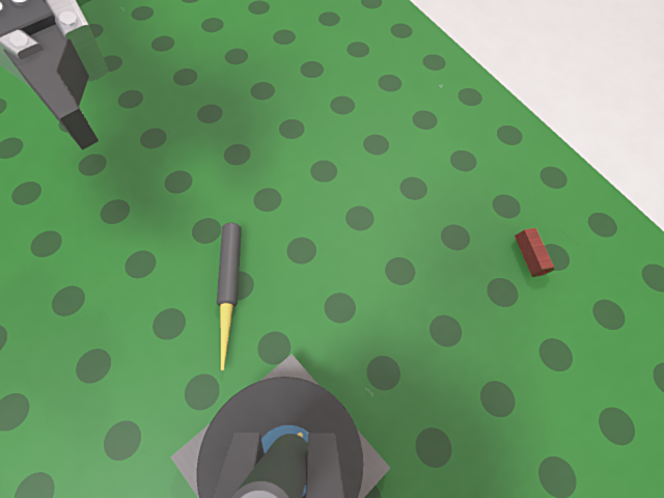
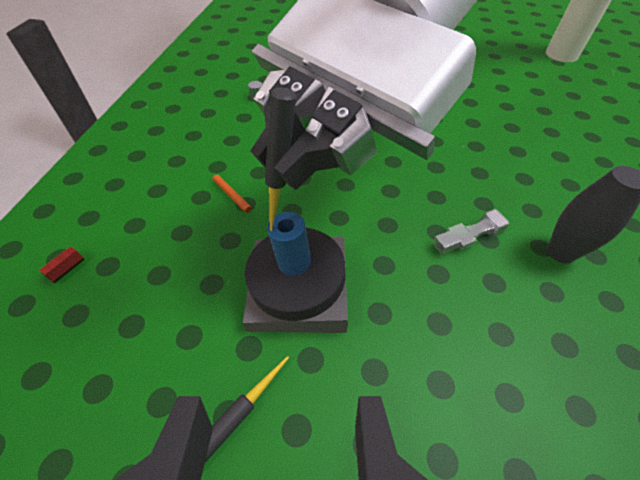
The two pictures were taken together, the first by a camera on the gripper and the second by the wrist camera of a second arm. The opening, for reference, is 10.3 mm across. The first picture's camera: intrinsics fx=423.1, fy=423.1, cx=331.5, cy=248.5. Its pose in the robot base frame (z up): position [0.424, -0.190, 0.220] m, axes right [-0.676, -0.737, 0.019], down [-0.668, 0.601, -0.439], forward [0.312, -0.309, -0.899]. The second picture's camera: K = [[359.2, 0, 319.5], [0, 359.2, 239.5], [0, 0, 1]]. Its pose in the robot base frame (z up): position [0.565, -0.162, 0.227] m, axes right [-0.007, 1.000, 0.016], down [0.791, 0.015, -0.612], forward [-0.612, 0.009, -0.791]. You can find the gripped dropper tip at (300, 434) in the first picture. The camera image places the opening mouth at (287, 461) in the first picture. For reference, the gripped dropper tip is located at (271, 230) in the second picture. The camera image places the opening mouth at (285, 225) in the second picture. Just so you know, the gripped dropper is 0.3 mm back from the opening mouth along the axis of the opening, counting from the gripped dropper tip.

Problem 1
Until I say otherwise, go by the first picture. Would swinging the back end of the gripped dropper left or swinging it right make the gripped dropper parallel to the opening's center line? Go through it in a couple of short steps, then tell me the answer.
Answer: Tip at (300, 434)
50 mm back along its center line: (282, 471)
If it were straight, that would be at (305, 409)
The difference has a component of 20.3 px left
At about 4.48 px/mm, that's 20.3 / 4.48 = 4.5 mm
Its back end leans asin(4.5 / 50) = 5° that way, so its tip points right
=> Right
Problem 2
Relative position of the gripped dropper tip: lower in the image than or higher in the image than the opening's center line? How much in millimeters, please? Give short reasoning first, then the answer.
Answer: Tip at (300, 434), opening at (287, 461)
Gap along the axis ≈ 0.3 mm
Pushed straight in, it lands at (300, 434)
Its miss has a component of 27.3 px up in the image
Scale that way ≈ 3.37 px/mm
Offset = 27.3 / 3.37 = 8.1 mm
=> Higher, 8.1 mm
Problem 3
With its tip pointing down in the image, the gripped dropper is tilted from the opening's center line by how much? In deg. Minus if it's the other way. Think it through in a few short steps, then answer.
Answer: Tip at (300, 434)
50 mm back along its center line: (282, 471)
If it were straight, that would be at (305, 409)
The difference has a component of 61.7 px down in the image
At about 4.88 px/mm, that's 61.7 / 4.88 = 12.6 mm
Its back end leans asin(12.6 / 50) = 15° that way, so its tip points up in the image
=> -15
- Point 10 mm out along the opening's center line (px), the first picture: (286, 459)
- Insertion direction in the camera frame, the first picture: [-0.09, 0.49, 0.87]
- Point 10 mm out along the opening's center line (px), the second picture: (283, 214)
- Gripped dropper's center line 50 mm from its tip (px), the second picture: (277, 155)
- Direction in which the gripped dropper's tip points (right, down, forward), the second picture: [-0.16, 0.70, 0.70]
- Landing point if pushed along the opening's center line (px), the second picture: (271, 230)
